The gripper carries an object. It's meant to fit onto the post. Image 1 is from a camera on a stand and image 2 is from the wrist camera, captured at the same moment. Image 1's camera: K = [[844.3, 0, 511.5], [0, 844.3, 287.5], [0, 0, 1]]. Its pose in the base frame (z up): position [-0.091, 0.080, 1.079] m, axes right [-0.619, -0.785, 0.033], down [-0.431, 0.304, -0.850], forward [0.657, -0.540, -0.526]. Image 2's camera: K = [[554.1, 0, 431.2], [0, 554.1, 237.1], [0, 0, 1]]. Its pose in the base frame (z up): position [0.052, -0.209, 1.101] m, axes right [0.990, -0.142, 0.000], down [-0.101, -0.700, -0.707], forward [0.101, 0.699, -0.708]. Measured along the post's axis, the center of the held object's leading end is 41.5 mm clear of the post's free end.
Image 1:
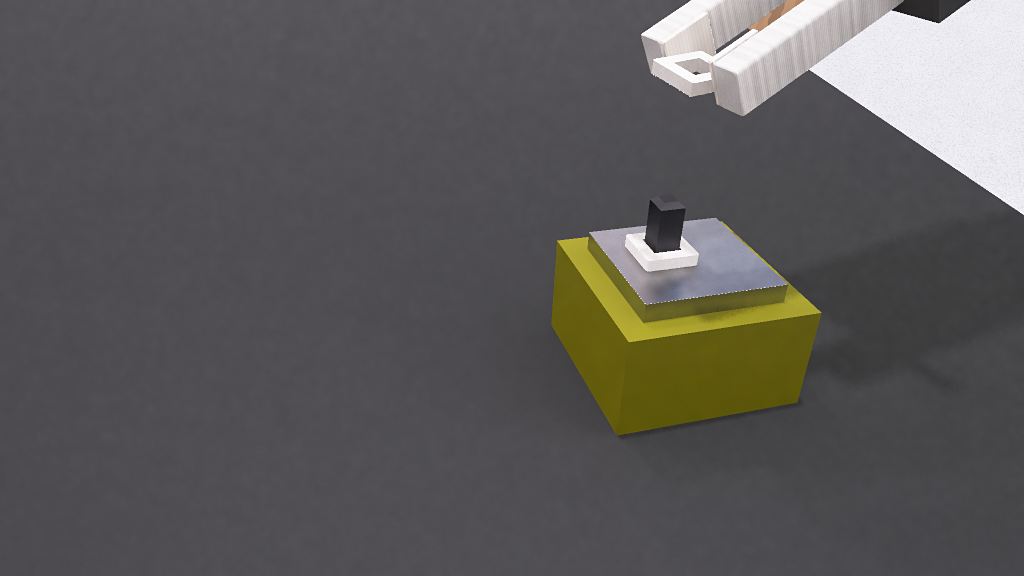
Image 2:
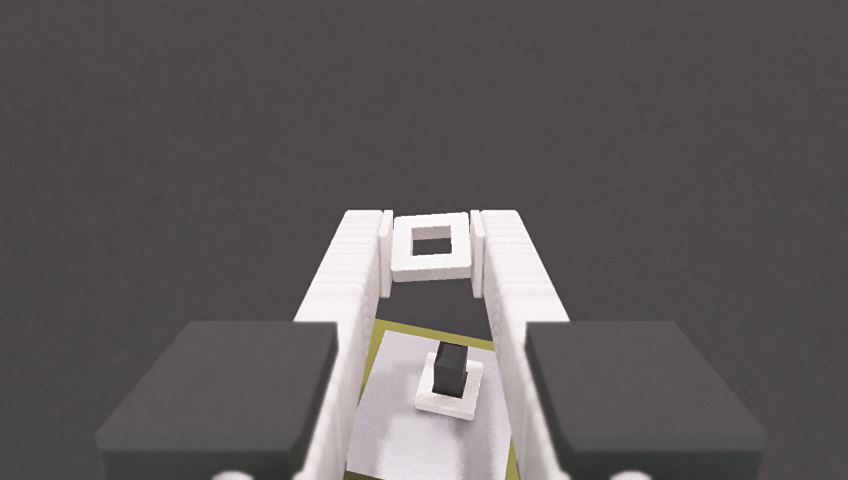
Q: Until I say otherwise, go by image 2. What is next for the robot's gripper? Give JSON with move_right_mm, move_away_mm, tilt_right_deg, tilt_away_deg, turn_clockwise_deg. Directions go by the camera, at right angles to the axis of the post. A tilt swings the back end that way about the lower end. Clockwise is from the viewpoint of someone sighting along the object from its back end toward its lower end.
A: {"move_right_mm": 5.7, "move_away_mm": -1.5, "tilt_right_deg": 5, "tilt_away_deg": -1, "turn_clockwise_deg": 13}
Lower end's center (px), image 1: (694, 80)
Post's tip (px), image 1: (668, 198)
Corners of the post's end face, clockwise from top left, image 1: (658, 196), (672, 194), (679, 201), (664, 202)
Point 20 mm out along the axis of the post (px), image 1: (676, 141)
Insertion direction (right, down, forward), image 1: [-0.03, 0.85, 0.53]
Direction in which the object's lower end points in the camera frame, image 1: [-0.06, 0.80, 0.60]
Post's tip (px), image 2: (451, 352)
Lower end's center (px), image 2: (432, 252)
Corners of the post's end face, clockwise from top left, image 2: (444, 343), (461, 346), (457, 360), (441, 357)
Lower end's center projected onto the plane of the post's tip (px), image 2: (432, 347)
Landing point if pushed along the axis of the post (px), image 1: (675, 206)
